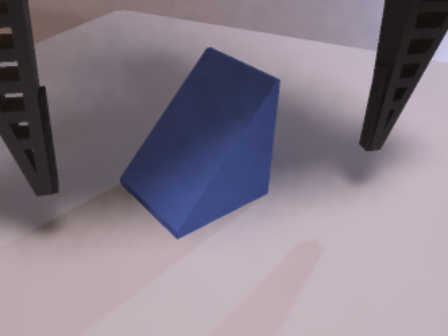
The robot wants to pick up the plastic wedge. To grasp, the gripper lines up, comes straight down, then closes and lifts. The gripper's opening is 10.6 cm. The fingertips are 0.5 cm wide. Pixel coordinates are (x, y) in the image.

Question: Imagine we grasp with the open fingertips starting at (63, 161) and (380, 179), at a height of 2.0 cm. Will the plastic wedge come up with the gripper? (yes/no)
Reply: no
